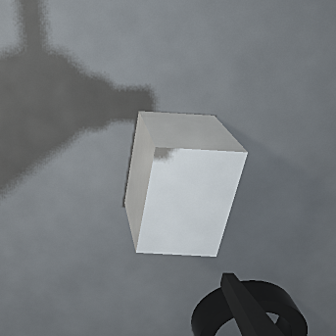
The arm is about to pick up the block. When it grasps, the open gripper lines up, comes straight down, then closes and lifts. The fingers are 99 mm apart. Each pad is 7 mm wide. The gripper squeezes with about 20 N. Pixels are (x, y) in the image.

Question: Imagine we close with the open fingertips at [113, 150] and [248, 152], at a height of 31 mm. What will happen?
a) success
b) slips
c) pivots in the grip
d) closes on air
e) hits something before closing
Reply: a
